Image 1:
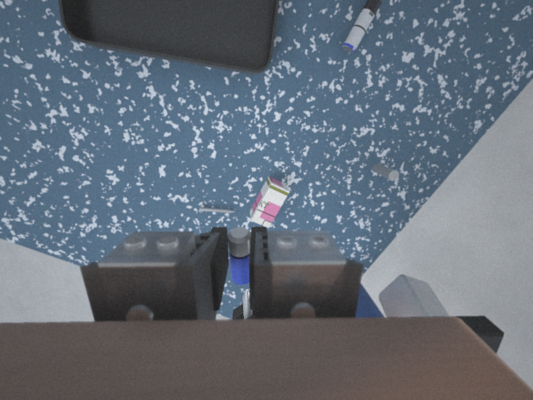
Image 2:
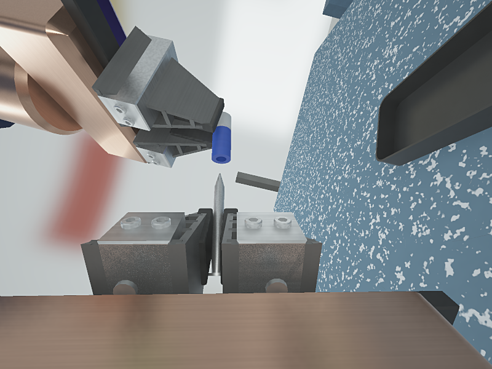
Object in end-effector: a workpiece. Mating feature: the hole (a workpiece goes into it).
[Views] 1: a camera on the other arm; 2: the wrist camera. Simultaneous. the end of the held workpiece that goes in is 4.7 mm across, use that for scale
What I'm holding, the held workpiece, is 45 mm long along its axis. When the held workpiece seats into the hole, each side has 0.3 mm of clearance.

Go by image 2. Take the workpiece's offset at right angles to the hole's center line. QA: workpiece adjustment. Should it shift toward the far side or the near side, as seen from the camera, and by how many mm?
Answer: Far side, 1.9 mm
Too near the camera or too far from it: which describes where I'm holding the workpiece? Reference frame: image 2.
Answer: Too near the camera.
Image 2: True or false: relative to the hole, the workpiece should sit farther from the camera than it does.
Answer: True
